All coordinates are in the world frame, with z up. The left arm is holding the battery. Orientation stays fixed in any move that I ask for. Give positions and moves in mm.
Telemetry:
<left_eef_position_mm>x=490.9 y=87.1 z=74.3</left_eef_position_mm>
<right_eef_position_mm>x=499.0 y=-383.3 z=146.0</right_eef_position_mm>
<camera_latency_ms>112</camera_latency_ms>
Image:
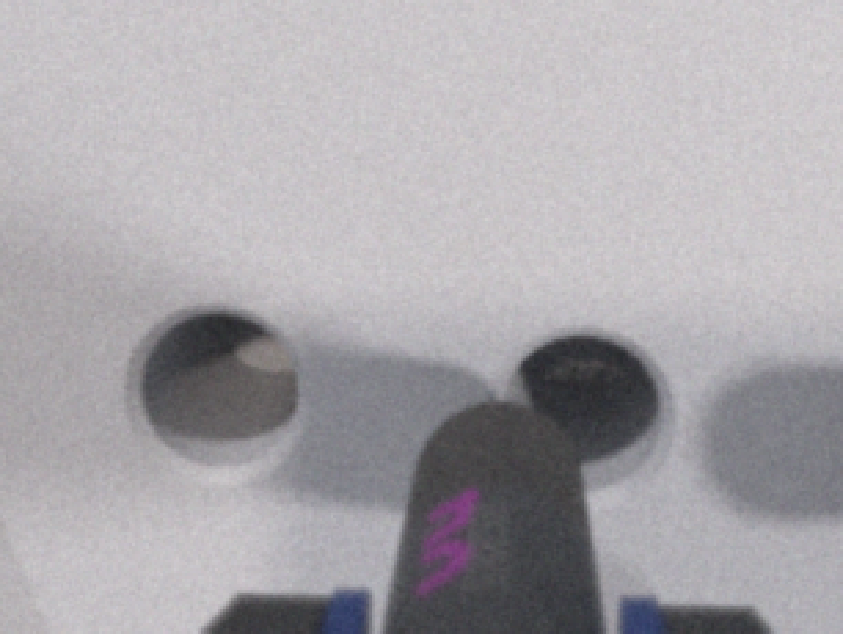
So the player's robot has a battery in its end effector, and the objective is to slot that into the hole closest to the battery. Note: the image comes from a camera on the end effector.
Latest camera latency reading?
112 ms

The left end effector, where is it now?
x=490.9 y=87.1 z=74.3

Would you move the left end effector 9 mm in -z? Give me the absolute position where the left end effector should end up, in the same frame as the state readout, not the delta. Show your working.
Now at x=490.9 y=87.1 z=74.3
Move by x=0.0 y=0.0 z=-9.0
x: 490.9 + 0.0 = 490.9
y: 87.1 + 0.0 = 87.1
z: 74.3 - 9.0 = 65.3
=> x=490.9 y=87.1 z=65.3
